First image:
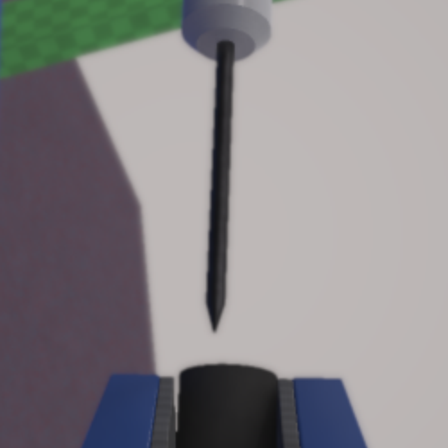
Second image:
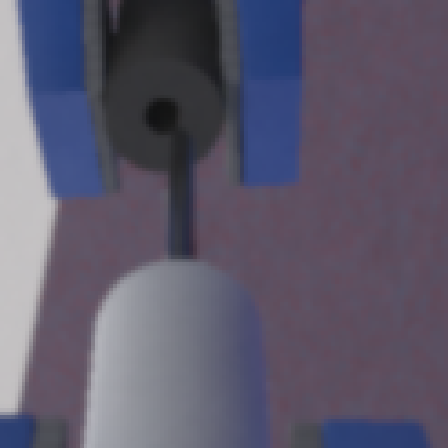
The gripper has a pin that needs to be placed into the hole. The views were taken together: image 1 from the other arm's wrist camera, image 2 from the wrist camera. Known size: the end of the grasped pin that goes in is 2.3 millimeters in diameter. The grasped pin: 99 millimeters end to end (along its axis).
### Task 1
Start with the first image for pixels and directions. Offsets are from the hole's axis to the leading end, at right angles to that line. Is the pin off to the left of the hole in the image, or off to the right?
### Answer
It's off to the left.
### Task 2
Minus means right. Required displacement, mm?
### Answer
-1.6 mm
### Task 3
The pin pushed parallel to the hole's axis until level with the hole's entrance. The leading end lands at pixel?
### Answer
[212, 375]
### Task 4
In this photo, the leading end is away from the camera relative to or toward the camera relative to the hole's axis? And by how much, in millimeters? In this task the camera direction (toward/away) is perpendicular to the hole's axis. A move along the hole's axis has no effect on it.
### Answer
0.1 mm toward
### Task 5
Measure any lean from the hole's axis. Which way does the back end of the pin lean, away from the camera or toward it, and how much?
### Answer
Away from the camera, 3 degrees.
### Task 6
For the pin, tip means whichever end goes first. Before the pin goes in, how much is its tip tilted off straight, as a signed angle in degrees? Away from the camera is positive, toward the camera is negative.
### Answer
-3°
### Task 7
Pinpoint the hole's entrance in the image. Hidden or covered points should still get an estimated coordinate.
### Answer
[228, 376]
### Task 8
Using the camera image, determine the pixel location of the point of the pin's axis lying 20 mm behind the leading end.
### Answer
[220, 168]
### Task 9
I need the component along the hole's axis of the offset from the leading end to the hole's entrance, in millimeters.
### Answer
4.6
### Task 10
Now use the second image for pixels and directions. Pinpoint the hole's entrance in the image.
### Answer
[163, 116]
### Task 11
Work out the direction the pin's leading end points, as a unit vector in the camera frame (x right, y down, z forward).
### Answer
[0.04, -0.37, 0.93]
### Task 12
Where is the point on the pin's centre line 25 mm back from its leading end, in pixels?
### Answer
[180, 250]
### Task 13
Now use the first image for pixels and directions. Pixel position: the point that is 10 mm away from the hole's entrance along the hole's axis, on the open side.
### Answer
[230, 286]
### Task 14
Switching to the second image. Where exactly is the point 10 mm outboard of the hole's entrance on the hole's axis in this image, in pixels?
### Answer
[161, 152]
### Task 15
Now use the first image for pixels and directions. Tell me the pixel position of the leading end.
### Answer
[214, 333]
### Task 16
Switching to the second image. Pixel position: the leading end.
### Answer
[181, 130]
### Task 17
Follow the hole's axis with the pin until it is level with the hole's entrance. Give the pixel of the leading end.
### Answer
[181, 113]
